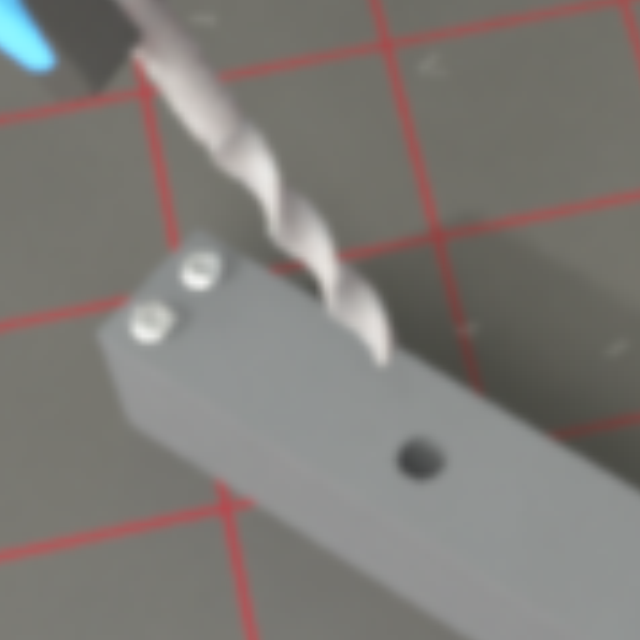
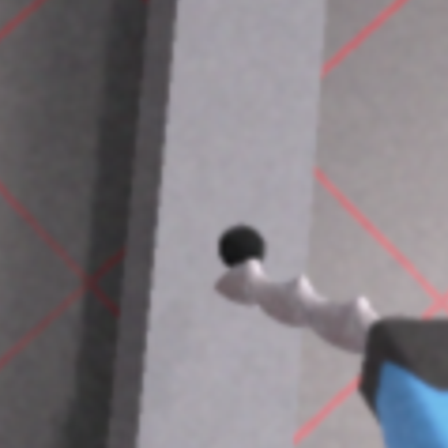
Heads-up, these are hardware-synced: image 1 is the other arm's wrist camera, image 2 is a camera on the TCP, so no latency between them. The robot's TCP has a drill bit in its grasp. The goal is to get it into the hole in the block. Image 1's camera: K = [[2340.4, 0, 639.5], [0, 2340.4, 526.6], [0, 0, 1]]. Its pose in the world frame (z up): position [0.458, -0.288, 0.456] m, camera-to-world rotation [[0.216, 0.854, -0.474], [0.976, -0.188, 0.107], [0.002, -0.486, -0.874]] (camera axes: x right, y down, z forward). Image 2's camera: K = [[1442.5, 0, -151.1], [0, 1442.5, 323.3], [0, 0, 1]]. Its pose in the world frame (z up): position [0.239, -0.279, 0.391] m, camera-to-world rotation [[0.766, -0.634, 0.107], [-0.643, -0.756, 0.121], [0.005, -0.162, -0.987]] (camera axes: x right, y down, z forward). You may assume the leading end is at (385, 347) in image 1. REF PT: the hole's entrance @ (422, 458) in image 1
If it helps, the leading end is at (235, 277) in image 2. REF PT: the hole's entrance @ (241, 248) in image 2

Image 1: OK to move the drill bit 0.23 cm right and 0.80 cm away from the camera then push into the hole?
Not yet. That move goes the wrong way. Swing the drill bit's back end 19 degrees right and 8 degrees towards the camera, pivoting on its leading end. Shift the drill bit 0.23 cm right and 0.80 cm towards the camera. Then push it straight in.
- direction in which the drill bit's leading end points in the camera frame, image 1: [0.34, 0.51, 0.79]
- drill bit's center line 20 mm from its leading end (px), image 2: (302, 304)
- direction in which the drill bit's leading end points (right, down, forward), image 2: [-0.10, -0.18, 0.98]
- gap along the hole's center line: 1.39 cm
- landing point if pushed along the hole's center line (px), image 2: (207, 297)
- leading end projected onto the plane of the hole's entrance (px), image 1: (395, 408)
